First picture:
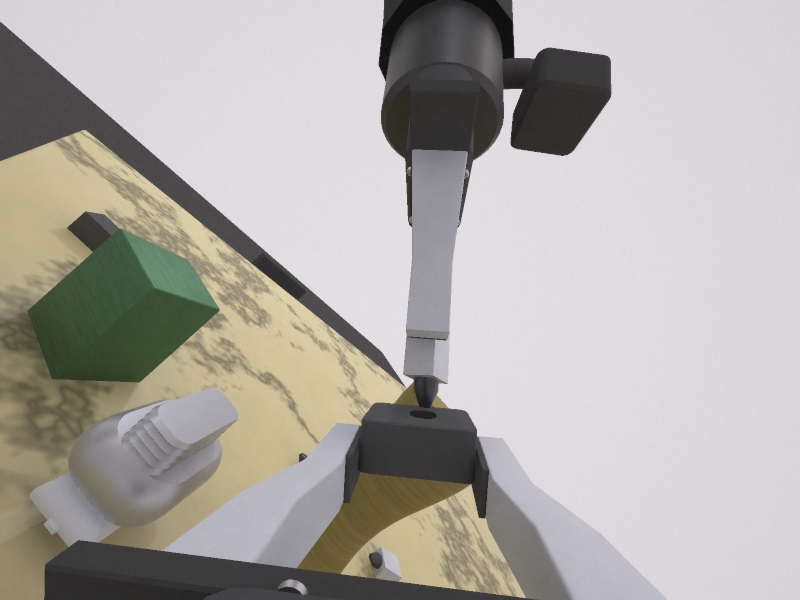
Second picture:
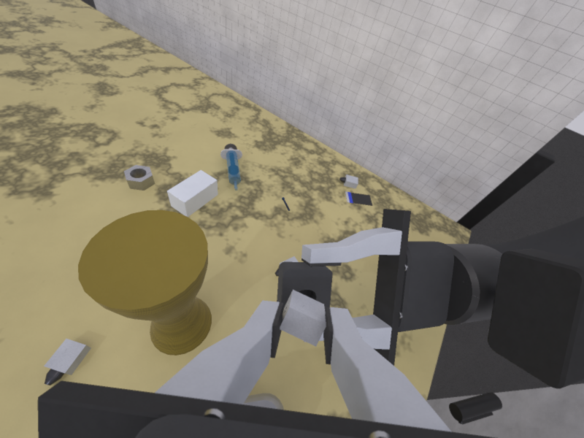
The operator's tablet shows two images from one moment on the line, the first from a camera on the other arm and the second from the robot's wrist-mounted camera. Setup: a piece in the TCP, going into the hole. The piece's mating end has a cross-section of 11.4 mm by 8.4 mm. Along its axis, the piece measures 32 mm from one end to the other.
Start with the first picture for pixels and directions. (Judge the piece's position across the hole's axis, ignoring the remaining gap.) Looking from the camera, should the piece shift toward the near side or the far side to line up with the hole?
Near side
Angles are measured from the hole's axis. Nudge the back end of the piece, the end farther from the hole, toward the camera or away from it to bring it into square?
Toward the camera
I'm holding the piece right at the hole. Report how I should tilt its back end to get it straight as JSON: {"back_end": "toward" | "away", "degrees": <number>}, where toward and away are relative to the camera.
{"back_end": "toward", "degrees": 16}
